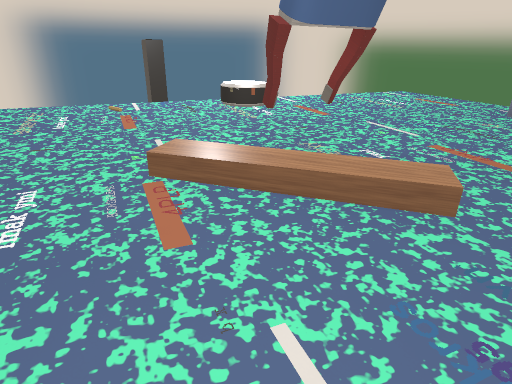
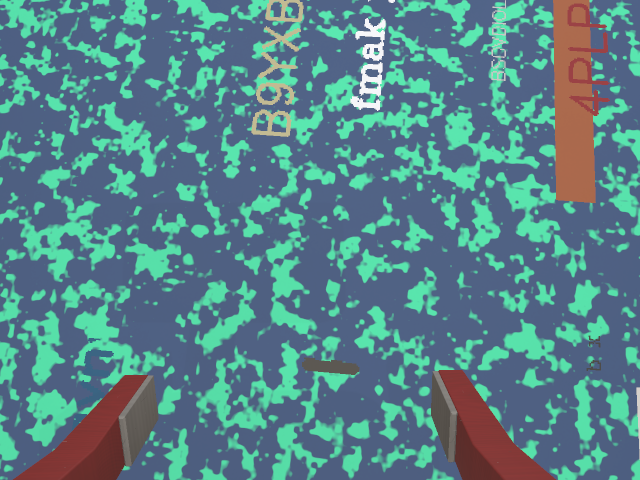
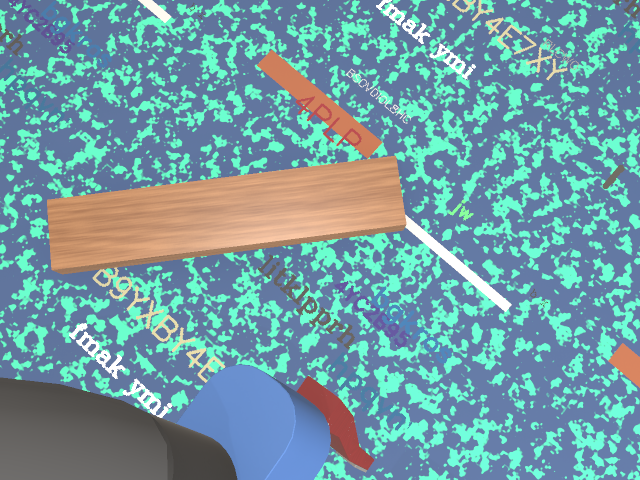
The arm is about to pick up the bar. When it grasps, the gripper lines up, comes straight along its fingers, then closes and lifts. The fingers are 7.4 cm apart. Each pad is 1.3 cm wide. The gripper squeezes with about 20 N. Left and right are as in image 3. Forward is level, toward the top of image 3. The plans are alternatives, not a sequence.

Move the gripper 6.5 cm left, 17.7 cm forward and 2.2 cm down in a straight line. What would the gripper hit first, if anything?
The bar

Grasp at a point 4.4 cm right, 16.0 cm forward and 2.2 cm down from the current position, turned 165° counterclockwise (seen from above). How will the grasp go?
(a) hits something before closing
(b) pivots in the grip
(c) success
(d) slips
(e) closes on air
d

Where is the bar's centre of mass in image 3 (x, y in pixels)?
(228, 215)

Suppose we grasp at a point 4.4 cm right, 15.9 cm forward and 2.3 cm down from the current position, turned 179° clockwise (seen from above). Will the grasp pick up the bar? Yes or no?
No

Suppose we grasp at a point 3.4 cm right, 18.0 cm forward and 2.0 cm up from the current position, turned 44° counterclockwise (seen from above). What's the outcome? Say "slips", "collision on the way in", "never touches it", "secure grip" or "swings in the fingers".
never touches it

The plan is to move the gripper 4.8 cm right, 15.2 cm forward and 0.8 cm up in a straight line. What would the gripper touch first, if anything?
Nothing

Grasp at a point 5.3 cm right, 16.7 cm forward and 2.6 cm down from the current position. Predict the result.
It slips out as the fingers close.

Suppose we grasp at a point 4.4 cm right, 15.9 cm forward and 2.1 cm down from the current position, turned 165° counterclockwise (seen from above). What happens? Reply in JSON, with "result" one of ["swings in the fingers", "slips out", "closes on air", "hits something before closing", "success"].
{"result": "slips out"}

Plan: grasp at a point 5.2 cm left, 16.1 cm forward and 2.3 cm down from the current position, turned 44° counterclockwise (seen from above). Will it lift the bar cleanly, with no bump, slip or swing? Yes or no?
Yes

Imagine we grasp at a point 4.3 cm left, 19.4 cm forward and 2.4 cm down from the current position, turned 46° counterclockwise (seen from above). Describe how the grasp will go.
A finger hits the bar on the way in.

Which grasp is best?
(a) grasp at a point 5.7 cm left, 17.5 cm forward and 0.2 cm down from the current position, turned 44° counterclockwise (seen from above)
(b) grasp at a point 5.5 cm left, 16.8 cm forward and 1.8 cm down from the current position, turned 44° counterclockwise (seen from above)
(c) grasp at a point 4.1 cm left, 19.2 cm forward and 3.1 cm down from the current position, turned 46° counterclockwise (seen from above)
(b)

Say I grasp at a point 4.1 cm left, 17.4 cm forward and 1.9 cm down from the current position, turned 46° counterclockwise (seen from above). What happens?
It's held firmly, and lifts cleanly.

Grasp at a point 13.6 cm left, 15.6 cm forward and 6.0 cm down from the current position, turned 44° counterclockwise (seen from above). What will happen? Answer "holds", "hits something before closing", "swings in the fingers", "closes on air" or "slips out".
hits something before closing

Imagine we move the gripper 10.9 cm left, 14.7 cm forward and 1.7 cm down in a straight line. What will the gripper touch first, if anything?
The bar
